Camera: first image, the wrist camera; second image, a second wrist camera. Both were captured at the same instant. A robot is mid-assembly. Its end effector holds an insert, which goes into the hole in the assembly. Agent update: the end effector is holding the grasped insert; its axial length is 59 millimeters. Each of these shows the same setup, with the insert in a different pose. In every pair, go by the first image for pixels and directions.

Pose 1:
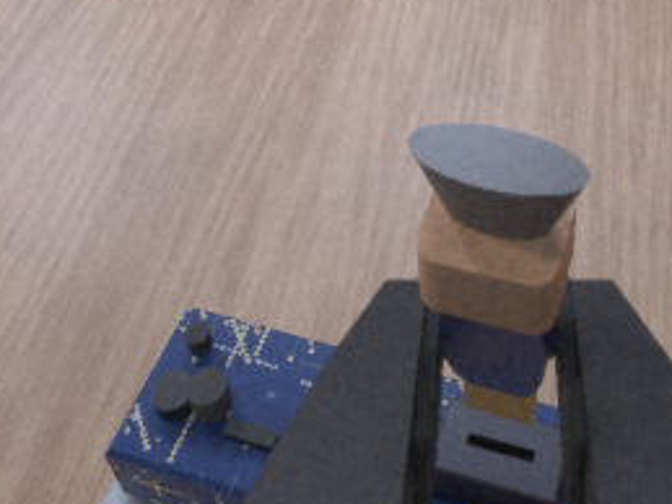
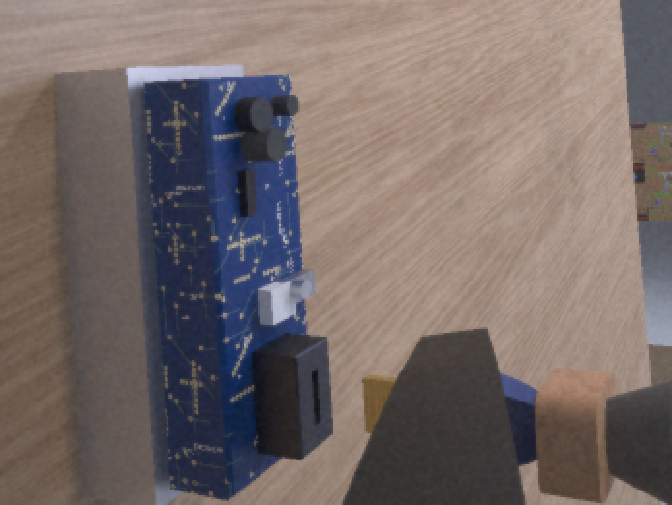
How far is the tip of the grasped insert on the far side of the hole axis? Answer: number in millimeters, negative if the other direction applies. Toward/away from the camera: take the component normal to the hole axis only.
0.0
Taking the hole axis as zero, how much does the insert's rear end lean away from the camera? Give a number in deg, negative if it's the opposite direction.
0
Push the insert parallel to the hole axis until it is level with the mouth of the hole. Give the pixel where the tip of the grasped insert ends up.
(500, 447)

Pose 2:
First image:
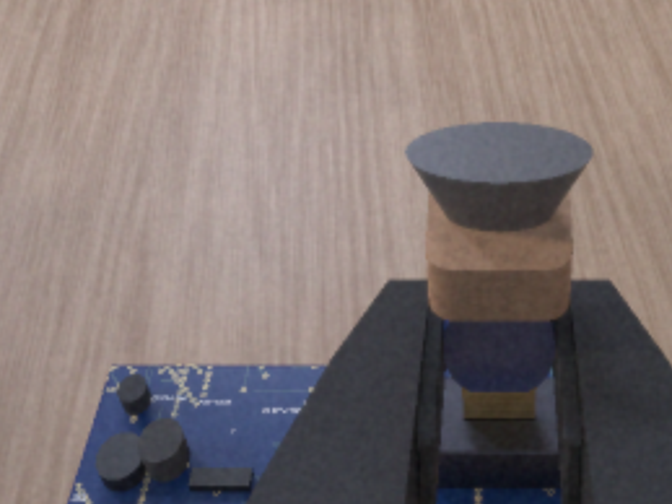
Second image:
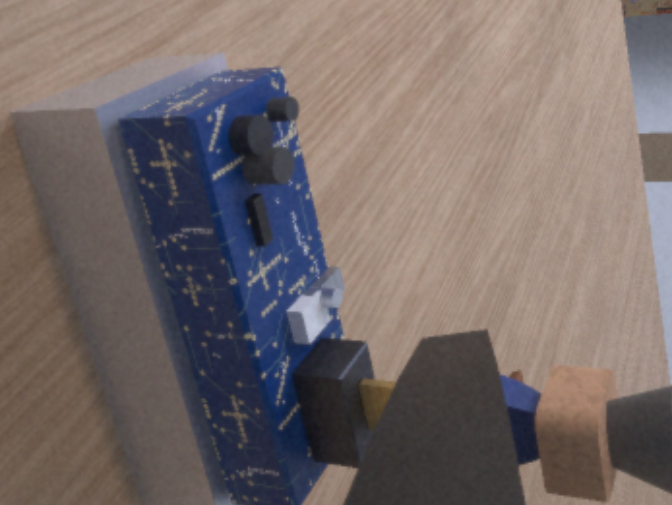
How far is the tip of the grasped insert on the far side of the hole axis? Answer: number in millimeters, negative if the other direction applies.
0.0
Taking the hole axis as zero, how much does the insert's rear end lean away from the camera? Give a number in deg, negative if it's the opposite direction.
0
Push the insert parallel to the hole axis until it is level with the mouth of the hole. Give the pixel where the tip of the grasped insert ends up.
(499, 413)
